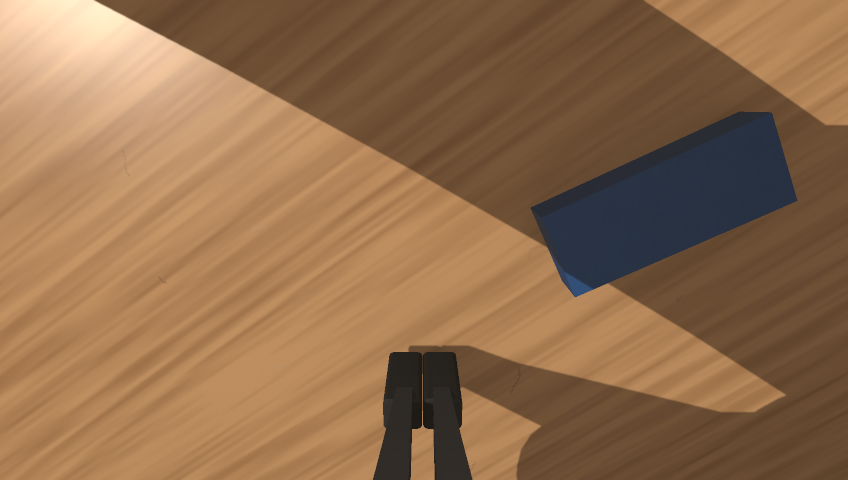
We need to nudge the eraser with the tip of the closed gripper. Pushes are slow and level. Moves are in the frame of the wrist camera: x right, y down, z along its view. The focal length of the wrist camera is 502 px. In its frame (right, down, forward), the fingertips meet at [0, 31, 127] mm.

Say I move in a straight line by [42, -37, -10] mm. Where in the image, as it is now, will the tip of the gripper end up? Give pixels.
[601, 215]

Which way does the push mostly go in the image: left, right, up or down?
right

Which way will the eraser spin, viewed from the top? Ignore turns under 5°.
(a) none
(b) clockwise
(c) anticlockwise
b

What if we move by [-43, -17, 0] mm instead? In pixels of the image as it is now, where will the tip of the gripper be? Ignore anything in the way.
[253, 297]
